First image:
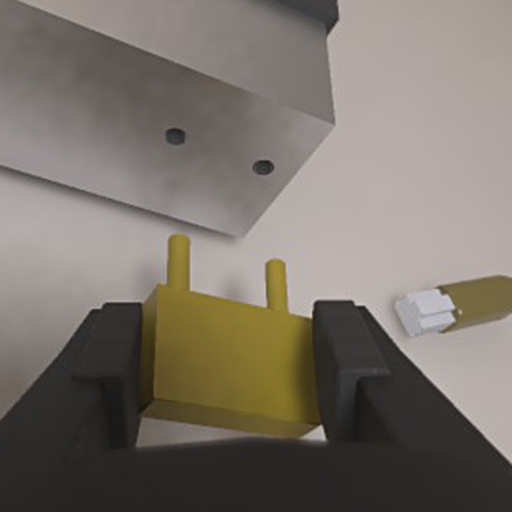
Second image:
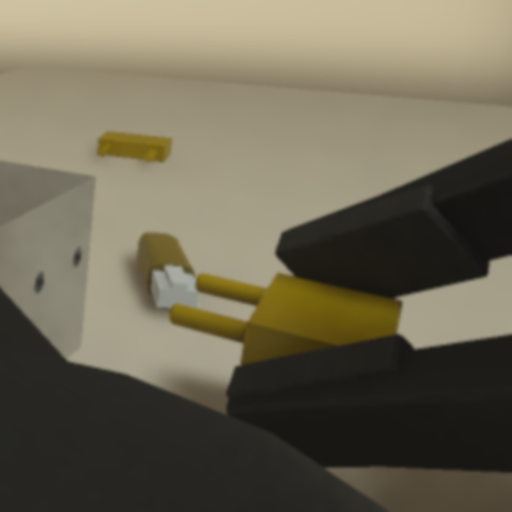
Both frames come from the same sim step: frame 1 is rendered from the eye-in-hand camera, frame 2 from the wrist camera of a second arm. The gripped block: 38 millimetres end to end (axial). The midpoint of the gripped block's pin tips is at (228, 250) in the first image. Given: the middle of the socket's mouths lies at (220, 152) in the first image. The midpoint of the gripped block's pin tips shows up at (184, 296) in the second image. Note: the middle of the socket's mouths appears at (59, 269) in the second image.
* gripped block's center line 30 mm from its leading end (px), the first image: (230, 380)

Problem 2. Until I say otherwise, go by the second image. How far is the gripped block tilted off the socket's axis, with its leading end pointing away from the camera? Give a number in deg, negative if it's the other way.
-3

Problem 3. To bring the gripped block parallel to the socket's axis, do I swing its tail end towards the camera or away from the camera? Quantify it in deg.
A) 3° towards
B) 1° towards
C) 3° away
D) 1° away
A
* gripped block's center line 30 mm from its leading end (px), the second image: (343, 336)
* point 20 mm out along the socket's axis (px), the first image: (219, 218)
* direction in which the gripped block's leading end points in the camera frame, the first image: [-0.03, -0.86, 0.51]
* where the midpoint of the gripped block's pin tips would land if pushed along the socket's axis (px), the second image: (63, 267)
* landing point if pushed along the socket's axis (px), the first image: (229, 156)

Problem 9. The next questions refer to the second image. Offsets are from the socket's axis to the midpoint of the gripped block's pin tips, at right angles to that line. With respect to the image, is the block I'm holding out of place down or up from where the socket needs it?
up

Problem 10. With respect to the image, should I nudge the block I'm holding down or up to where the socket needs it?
down
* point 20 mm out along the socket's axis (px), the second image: (145, 290)

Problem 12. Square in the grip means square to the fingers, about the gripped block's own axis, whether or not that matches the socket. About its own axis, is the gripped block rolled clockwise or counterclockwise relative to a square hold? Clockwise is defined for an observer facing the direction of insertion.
clockwise

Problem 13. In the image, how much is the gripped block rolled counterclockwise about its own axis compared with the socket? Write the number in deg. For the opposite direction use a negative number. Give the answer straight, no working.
0

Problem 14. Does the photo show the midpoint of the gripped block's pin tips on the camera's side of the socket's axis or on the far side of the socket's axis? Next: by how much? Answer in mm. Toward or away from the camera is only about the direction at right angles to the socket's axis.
far side, 2 mm

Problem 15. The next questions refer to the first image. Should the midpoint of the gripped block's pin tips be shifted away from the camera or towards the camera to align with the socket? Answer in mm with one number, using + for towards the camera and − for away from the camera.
+1

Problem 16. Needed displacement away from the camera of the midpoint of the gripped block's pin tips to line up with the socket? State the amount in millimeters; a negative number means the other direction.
-1
